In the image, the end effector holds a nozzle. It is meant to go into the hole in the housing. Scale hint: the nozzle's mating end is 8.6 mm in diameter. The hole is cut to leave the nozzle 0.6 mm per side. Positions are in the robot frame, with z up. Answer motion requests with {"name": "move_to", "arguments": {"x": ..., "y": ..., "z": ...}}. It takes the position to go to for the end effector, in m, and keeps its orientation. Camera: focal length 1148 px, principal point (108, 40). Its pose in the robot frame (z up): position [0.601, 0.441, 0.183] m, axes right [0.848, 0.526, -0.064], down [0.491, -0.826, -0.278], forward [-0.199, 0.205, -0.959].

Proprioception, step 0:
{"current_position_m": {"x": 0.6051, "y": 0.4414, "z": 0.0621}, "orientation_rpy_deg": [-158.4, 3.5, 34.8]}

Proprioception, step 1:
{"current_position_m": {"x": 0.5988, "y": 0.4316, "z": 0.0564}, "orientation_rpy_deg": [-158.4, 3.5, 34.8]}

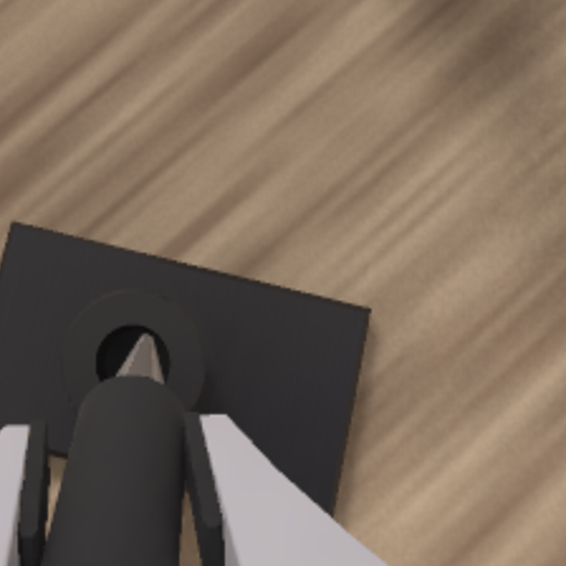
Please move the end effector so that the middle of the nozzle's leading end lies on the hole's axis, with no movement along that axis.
{"name": "move_to", "arguments": {"x": 0.5984, "y": 0.4282, "z": 0.0564}}

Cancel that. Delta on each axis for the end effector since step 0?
{"x": -0.0063, "y": -0.0098, "z": -0.0057}

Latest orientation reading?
[-158.4, 3.5, 34.8]

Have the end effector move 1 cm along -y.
{"name": "move_to", "arguments": {"x": 0.5988, "y": 0.4216, "z": 0.0564}}
